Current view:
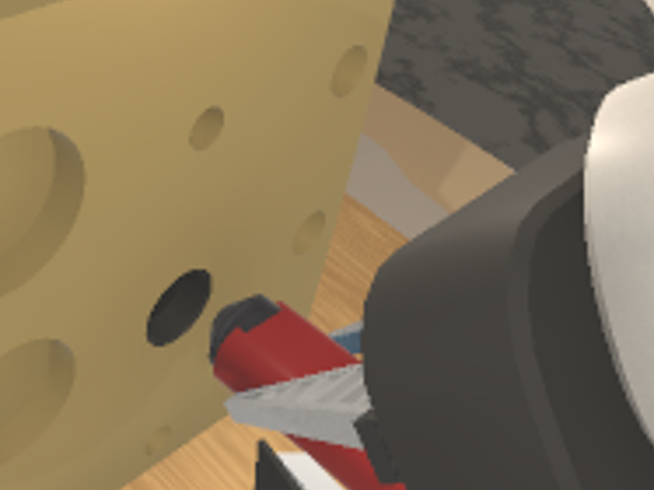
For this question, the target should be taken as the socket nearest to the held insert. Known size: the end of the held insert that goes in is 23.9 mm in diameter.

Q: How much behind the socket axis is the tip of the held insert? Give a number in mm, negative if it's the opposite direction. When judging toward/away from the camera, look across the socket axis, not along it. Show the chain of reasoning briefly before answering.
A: Tip at [223, 318], socket at [179, 308]
Gap along the axis ≈ 11.9 mm
Pushed straight in, it lands at [192, 295]
Its miss has a component of 2.6 px away from the viewer
Scale that way ≈ 1.66 px/mm
Offset = 2.6 / 1.66 = 1.6 mm
Answer: 1.6
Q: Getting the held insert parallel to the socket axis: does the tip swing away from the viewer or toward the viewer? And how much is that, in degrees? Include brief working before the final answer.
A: If it were straight, the held insert would be seen about 65° from end-on
It's seen about 65° from end-on
Its tail end leans 65 - 65 = 0°
Answer: 0°
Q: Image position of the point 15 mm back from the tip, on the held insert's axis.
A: [263, 350]
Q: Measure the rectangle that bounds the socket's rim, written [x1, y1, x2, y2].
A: [148, 271, 209, 343]
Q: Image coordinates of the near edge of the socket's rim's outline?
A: [162, 295]
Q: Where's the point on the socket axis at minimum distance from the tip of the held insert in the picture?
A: [210, 331]
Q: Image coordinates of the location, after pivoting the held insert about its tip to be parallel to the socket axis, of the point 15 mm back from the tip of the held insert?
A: [263, 349]
